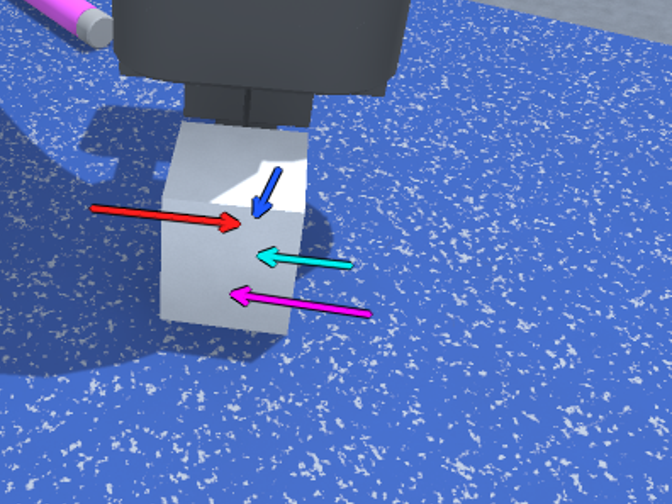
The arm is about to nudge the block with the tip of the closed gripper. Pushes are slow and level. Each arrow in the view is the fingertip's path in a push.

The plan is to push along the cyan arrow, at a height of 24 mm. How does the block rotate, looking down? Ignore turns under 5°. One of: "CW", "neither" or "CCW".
CW
